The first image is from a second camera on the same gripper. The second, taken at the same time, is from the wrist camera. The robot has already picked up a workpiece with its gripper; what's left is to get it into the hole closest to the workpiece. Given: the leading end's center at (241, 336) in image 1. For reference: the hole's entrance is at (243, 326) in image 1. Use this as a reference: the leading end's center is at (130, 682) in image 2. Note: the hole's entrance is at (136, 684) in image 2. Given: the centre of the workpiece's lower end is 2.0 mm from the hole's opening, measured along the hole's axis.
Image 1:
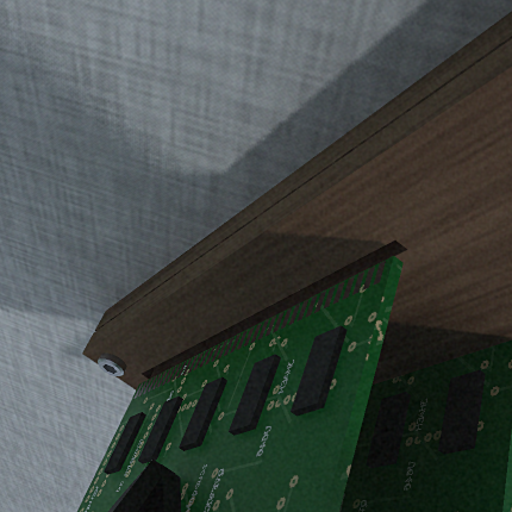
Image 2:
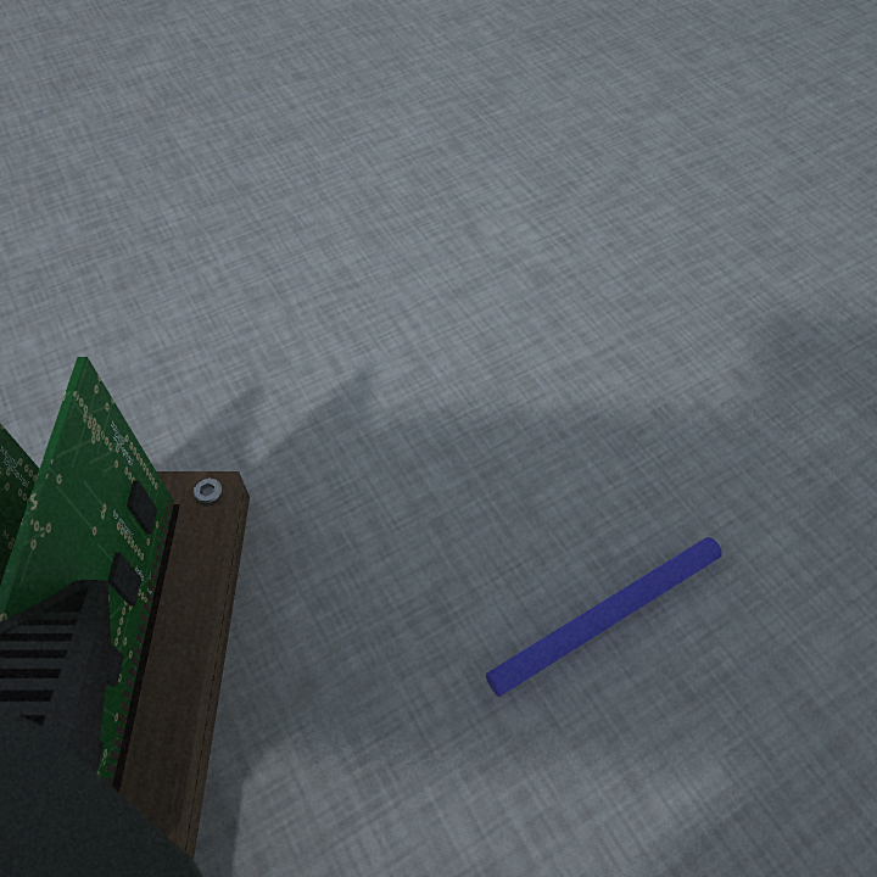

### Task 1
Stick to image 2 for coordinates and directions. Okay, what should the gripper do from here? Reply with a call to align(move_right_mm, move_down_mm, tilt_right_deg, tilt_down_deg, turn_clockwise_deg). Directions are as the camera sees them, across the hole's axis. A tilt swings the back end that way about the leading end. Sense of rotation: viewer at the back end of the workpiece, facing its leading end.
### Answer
align(0.2, -0.1, 0, 0, 0)
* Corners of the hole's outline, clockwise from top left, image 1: (143, 372), (389, 242), (402, 252), (151, 378)
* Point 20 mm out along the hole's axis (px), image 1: (200, 433)
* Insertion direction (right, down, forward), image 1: [0.39, -0.68, 0.62]
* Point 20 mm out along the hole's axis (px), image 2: (94, 650)
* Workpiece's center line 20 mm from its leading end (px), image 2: (88, 647)
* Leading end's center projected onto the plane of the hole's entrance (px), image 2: (134, 685)
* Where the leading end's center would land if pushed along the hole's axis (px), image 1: (245, 326)
